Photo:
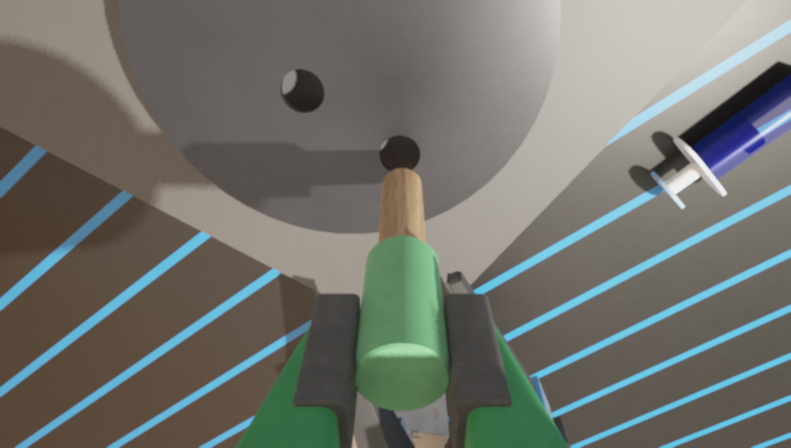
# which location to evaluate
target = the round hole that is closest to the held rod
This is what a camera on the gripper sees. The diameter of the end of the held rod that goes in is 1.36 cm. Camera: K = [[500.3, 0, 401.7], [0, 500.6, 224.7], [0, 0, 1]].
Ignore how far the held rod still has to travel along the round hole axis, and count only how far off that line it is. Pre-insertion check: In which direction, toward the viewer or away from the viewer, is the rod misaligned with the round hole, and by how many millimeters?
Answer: Away from the viewer, 5 mm

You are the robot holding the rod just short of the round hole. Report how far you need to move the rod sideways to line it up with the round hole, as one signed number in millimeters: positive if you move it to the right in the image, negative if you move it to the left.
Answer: -1 mm

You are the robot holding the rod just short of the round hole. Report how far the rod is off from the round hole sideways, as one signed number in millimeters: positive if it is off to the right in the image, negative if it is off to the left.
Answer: +1 mm

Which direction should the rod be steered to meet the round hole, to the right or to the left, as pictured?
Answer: It should be steered to the left.
